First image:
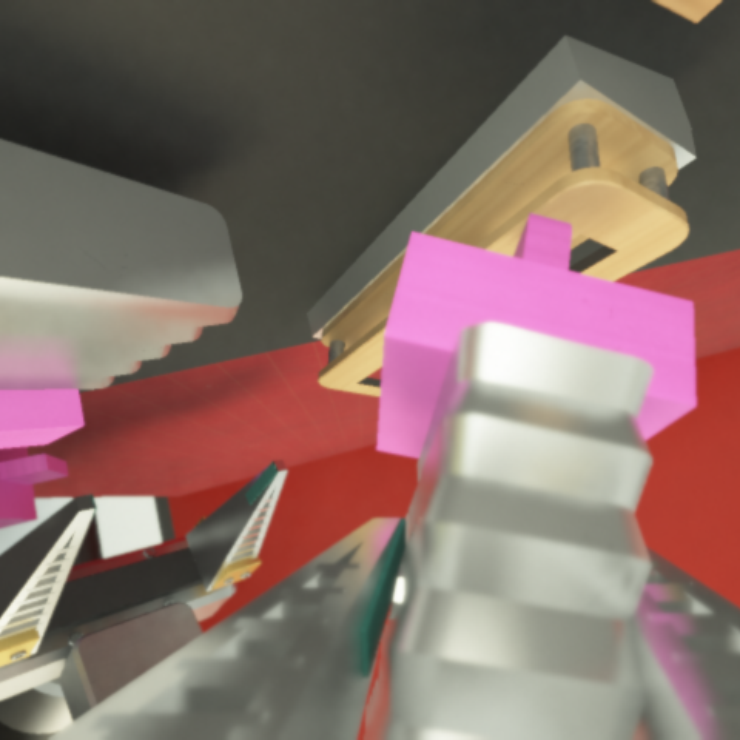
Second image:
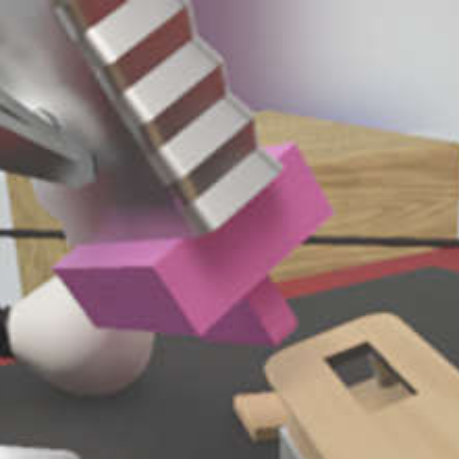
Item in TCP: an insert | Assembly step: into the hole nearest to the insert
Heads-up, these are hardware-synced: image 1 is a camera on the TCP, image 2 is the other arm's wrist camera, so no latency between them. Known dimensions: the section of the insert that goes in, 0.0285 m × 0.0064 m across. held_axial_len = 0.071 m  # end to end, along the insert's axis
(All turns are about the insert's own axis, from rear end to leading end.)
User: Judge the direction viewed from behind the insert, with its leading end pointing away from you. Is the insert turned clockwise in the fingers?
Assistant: yes

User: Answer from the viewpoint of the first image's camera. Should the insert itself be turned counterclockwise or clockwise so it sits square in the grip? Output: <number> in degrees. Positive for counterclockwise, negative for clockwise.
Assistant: 11

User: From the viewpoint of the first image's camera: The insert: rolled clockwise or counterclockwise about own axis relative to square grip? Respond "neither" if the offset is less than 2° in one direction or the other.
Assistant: clockwise
